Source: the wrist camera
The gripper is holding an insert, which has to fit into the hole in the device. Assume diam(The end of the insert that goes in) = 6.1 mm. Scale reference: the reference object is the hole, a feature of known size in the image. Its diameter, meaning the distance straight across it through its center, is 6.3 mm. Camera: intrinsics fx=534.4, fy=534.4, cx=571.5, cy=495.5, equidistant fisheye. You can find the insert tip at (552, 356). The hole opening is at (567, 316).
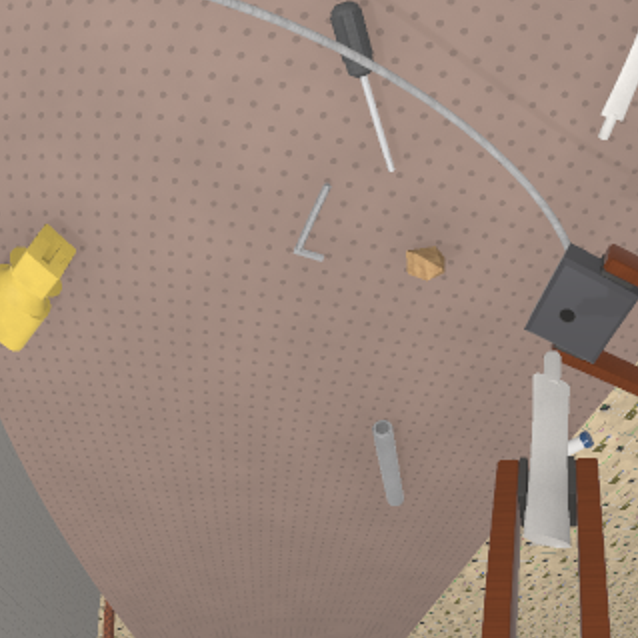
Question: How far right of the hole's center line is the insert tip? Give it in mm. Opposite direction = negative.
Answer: 0
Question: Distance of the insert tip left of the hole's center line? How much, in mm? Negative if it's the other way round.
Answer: 0
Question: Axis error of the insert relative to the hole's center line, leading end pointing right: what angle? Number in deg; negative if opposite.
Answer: -10
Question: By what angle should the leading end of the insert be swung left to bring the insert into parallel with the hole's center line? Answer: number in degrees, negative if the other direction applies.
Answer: -10
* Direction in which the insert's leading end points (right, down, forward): [-0.01, -0.78, 0.62]
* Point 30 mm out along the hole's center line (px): (552, 357)
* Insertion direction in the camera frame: [0.18, -0.76, 0.62]
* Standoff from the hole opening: 30 mm
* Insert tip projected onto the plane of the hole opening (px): (567, 315)
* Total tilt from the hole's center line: 11°
